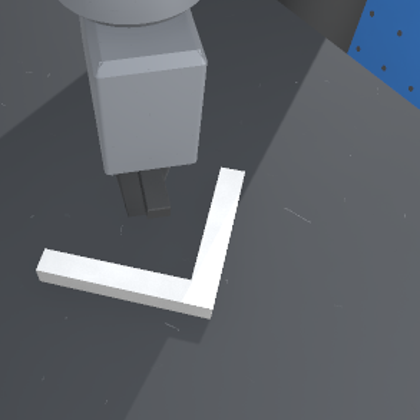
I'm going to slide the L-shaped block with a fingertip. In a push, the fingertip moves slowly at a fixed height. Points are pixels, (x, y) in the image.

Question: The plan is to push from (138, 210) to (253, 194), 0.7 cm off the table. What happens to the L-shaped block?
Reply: It slides, and turns clockwise by about 20° (seen from above).
